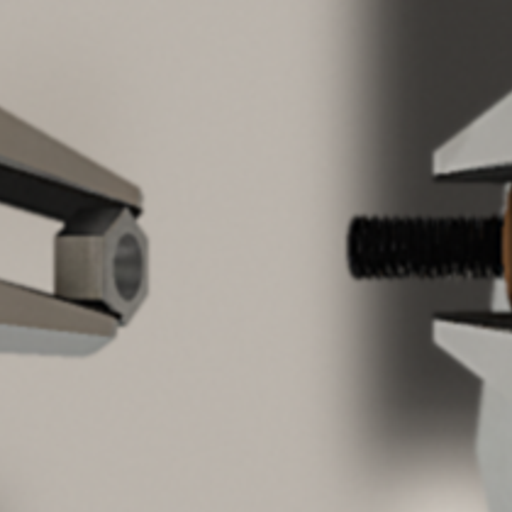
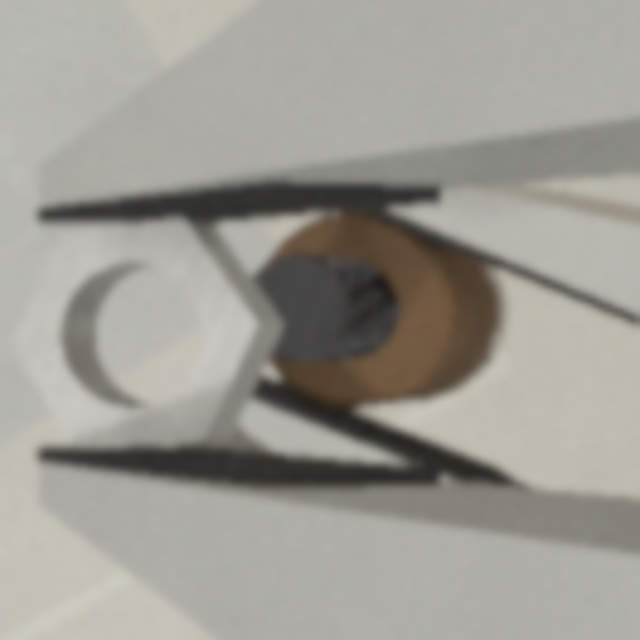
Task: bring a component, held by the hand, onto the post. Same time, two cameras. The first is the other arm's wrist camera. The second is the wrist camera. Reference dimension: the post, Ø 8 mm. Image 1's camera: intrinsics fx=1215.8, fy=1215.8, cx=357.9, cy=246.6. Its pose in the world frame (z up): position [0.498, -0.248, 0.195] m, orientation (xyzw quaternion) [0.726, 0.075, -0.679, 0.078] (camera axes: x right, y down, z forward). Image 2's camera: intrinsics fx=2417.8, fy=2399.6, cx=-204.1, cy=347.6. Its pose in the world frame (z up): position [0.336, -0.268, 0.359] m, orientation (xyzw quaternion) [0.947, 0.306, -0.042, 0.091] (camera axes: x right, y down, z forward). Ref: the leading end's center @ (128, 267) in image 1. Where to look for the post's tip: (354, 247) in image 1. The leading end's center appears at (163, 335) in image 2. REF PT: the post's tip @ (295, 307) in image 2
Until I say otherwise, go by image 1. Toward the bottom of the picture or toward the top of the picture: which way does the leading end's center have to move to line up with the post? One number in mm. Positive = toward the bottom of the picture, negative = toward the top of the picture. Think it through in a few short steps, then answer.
Leading end at (128, 267), post at (354, 247)
Gap along the axis ≈ 29.1 mm
Pushed straight on, it lands at (354, 267)
Its miss has a component of 20.1 px toward the bottom of the picture
Scale that way ≈ 8.48 px/mm
Offset = 20.1 / 8.48 = 2.4 mm
=> -2.4
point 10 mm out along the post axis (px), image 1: (273, 247)
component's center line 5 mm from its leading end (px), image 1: (91, 267)
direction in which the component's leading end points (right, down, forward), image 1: [0.97, 0.00, -0.25]
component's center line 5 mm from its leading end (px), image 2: (139, 335)
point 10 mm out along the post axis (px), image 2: (261, 305)
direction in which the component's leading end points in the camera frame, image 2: [0.41, 0.00, 0.91]
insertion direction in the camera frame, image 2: [0.41, 0.00, 0.91]
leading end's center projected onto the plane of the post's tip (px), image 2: (276, 335)
